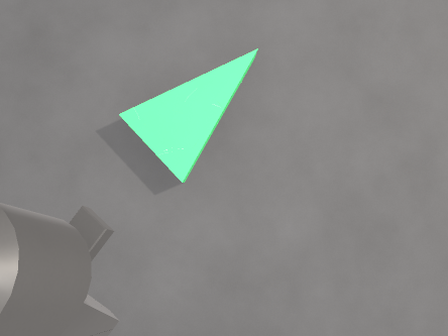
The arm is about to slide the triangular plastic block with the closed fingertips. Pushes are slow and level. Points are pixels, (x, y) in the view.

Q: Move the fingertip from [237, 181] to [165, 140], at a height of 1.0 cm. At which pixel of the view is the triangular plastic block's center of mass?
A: [187, 117]

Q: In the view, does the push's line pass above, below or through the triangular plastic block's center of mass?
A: Below it

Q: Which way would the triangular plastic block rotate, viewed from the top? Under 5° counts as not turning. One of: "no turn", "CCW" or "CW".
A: CW
